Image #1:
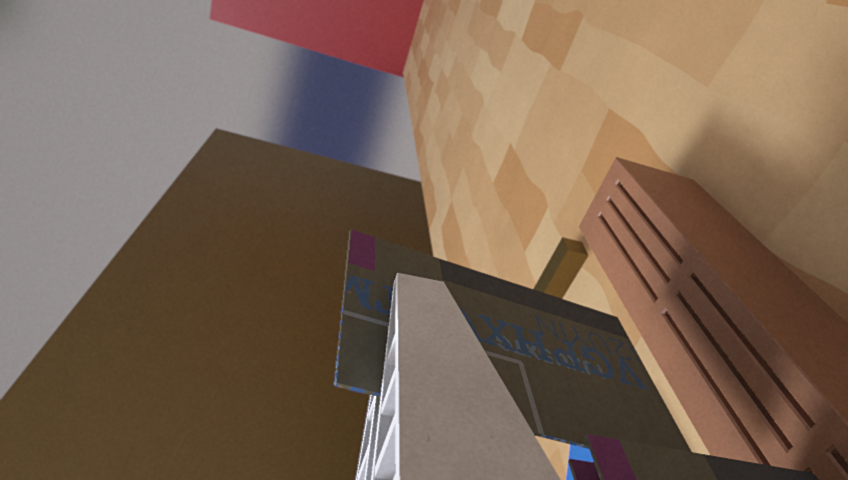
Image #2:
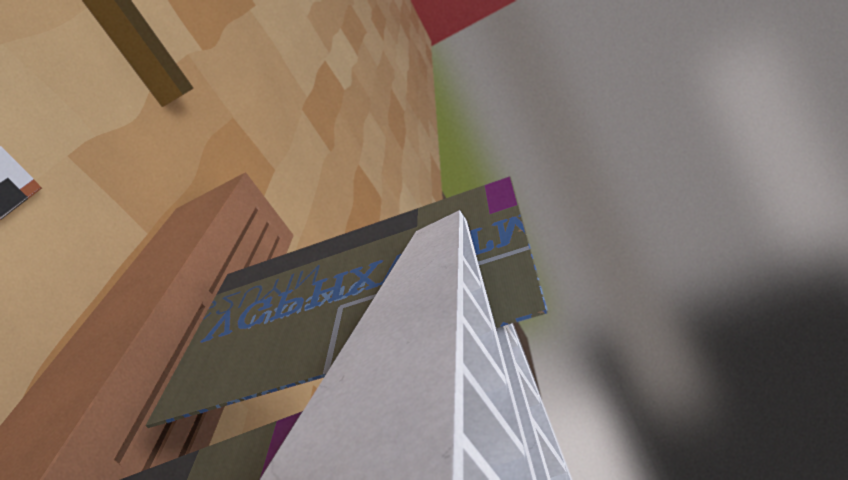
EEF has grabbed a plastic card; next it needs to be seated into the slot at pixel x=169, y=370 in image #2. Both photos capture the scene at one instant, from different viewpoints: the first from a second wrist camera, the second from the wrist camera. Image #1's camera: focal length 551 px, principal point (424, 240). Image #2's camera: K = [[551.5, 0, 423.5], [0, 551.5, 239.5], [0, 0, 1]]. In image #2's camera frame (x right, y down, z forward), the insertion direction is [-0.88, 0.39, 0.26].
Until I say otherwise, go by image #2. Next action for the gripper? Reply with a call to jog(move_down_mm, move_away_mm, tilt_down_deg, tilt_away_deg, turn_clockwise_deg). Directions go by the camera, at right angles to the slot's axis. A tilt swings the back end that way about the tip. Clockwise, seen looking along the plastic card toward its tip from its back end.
jog(4.9, 3.1, -5, -3, 0)
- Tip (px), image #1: (653, 384)
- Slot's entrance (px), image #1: (707, 377)
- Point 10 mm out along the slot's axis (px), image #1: (675, 371)
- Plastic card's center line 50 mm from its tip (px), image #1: (486, 335)
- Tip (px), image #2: (193, 338)
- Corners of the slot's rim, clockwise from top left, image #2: (202, 304), (205, 307), (123, 459), (118, 455)
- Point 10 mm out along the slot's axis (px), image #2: (198, 357)
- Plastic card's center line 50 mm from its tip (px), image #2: (375, 280)
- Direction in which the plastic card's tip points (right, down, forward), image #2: [-0.93, 0.31, 0.21]
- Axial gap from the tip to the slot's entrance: 13.2 mm
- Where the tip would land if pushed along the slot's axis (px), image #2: (153, 356)
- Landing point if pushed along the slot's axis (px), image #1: (696, 393)

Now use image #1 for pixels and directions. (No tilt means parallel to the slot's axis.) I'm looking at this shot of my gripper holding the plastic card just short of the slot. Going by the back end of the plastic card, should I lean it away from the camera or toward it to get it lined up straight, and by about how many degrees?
Away from the camera, 4°

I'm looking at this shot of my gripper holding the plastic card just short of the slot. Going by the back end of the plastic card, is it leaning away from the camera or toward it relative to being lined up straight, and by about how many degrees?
Toward the camera, 4°
